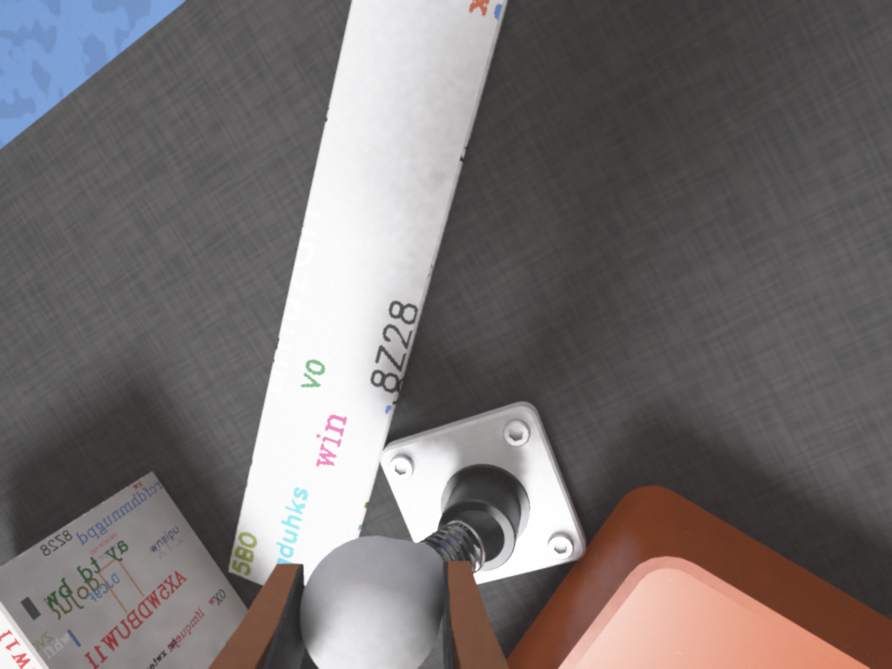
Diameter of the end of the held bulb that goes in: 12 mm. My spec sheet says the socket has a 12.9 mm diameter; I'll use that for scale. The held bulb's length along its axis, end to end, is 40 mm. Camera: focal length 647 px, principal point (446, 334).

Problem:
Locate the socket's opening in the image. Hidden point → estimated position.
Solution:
(475, 536)
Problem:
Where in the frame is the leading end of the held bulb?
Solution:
(465, 545)
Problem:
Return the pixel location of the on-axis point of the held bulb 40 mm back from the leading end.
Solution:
(316, 647)
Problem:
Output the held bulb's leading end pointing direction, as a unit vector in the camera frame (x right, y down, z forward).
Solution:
[0.66, -0.20, 0.72]
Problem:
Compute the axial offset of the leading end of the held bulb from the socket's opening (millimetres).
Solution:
4 mm
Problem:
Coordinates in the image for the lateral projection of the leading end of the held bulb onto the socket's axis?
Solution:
(472, 547)
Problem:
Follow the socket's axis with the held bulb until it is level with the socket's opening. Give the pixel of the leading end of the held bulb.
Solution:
(468, 535)
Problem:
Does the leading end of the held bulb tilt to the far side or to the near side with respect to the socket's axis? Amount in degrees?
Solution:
Near side, 11°
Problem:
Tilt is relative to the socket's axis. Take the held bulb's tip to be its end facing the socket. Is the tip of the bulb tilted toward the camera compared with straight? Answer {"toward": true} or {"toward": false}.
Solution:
{"toward": true}
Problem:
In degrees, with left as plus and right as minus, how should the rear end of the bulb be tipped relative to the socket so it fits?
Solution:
-28°
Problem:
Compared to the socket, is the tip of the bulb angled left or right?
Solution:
Right.
